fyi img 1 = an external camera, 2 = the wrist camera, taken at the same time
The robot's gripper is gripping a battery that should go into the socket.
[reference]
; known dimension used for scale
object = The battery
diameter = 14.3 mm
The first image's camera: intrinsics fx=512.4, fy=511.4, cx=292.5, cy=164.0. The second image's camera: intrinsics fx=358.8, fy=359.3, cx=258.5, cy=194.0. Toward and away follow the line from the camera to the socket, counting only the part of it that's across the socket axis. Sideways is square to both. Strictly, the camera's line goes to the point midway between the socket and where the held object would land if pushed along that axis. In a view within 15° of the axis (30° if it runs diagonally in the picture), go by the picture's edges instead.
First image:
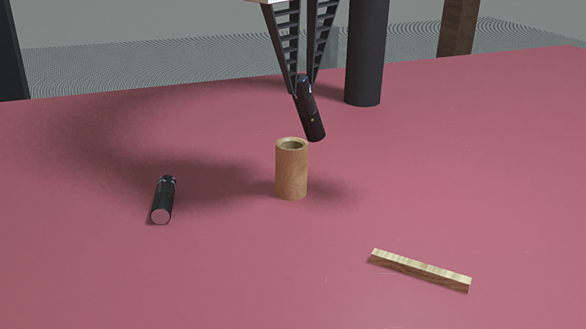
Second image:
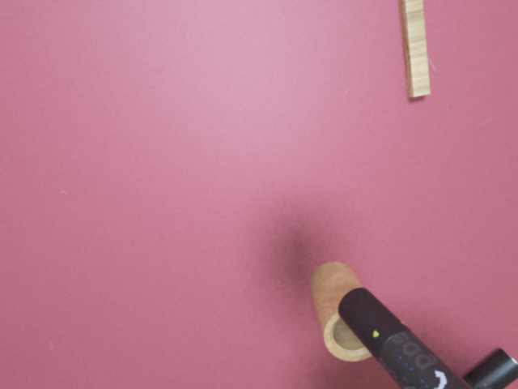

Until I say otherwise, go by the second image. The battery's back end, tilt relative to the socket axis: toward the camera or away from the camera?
away
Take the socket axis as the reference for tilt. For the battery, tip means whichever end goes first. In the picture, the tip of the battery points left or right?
left
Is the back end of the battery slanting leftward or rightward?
It slants rightward.
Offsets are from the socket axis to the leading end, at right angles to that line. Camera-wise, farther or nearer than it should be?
Nearer
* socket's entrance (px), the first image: (291, 143)
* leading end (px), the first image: (316, 136)
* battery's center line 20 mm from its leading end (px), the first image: (309, 114)
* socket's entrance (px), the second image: (354, 334)
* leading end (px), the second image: (354, 303)
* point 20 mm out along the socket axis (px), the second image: (369, 369)
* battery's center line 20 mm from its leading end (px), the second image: (390, 342)
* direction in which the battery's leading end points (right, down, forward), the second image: [-0.34, -0.34, 0.88]
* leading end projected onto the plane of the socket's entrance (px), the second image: (347, 290)
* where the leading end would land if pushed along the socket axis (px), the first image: (315, 149)
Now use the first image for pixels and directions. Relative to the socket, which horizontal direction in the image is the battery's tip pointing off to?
Right
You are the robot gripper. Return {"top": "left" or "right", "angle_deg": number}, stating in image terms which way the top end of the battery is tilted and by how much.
{"top": "left", "angle_deg": 17.7}
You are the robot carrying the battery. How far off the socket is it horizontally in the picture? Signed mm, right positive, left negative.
+18.1 mm
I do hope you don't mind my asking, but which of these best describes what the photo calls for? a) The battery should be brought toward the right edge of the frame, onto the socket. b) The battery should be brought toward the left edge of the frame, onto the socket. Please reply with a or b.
b
